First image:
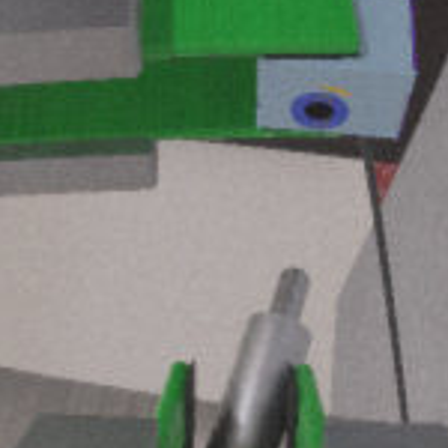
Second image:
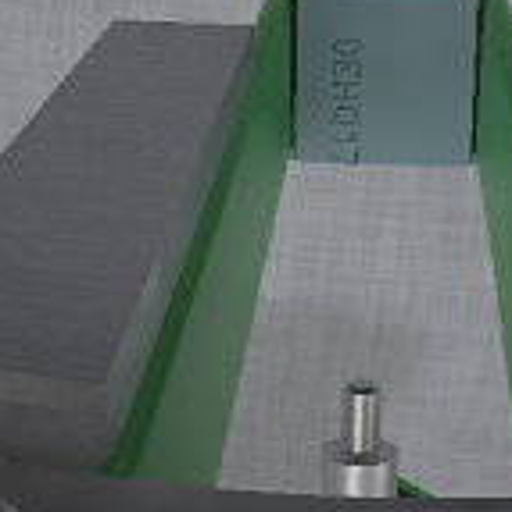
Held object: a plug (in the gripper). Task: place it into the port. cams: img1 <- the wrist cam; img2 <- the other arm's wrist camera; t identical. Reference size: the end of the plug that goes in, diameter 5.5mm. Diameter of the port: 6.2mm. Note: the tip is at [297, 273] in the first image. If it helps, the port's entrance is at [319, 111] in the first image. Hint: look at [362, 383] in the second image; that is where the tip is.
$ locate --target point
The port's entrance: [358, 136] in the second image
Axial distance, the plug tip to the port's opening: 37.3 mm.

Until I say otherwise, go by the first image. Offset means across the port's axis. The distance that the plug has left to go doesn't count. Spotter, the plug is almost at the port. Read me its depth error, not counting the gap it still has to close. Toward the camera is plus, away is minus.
+1.6 mm
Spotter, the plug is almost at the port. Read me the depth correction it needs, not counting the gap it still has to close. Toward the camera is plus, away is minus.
-1.6 mm
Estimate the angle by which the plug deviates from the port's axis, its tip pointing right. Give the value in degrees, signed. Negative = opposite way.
12
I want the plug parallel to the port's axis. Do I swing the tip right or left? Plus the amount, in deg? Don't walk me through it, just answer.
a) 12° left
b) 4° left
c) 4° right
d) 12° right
a
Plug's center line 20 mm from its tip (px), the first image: [265, 376]
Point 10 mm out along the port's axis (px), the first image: [317, 151]
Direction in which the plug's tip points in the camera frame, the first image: [0.30, -0.85, 0.44]
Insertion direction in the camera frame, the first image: [0.11, -0.88, 0.46]
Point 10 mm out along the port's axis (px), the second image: [356, 205]
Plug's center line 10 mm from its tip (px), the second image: [360, 444]
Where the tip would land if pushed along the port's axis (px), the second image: [369, 142]
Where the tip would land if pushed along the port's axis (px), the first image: [307, 105]
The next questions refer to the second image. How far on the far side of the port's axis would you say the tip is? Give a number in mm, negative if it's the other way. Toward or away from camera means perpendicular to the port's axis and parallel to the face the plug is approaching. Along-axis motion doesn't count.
-2.5
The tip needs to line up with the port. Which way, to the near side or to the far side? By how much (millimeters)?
2.5 mm to the far side
